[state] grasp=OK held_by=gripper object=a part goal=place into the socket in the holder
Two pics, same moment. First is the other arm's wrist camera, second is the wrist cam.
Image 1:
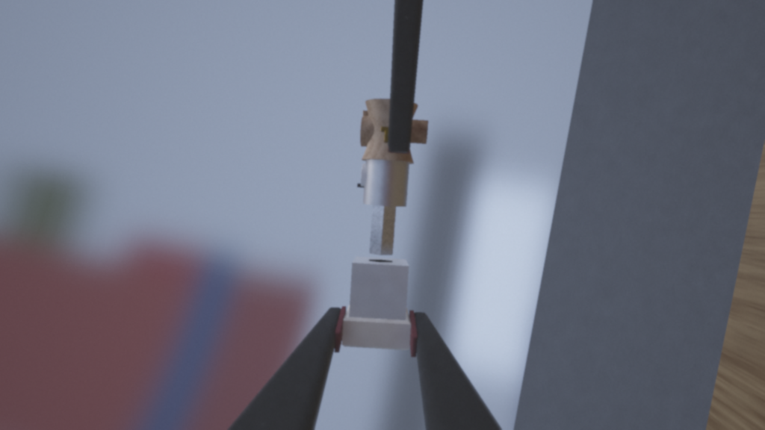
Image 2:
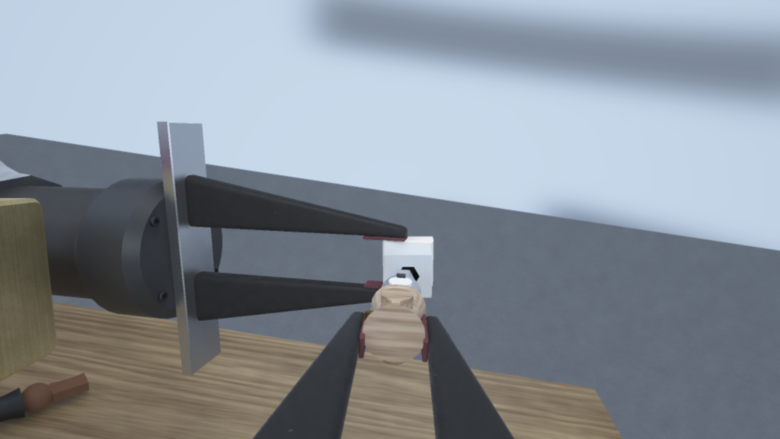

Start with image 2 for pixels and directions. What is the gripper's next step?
Tilt the part's tail end 3° to the right, pivoting on its leading end. Twist it 3° anticlockwise, as seen from its tail end. Shift the part 1.8 mm to the right. Then push it straight in.
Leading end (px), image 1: [381, 253]
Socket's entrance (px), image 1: [380, 260]
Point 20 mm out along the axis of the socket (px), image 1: [384, 198]
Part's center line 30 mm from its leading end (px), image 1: [387, 158]
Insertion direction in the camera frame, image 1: [-0.06, 1.00, 0.01]
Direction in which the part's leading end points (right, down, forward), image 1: [-0.07, 1.00, 0.06]
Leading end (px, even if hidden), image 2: [403, 278]
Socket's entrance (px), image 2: [408, 276]
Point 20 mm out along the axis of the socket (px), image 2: [408, 295]
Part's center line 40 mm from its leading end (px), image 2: [395, 324]
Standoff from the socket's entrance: 2.6 mm
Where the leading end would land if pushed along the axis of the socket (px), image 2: [403, 276]
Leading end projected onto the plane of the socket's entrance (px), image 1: [380, 261]

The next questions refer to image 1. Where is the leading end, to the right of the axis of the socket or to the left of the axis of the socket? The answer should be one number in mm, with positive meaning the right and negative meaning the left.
0.1
